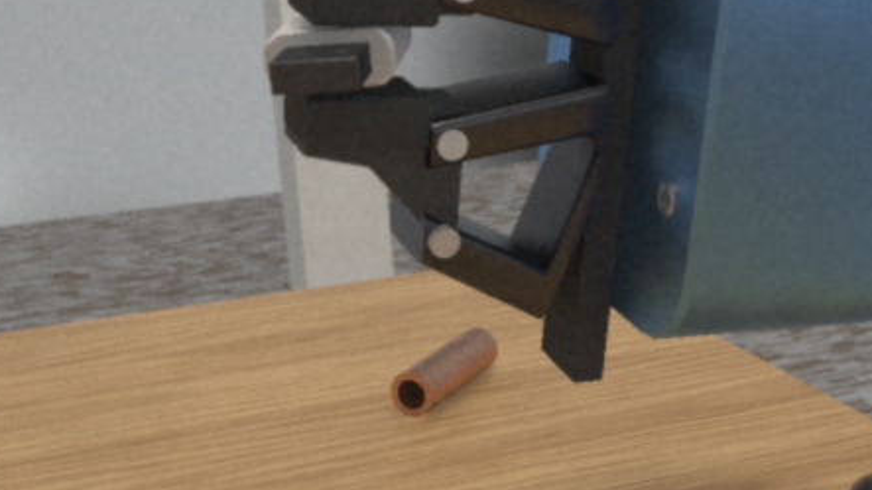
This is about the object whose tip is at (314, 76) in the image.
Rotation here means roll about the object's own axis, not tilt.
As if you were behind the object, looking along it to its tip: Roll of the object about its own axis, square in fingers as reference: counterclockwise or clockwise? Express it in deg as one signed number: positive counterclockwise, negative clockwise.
-8.7

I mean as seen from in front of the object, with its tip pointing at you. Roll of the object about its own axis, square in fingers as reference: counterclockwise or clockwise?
Counterclockwise

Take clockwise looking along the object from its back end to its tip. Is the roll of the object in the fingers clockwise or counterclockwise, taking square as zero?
Clockwise
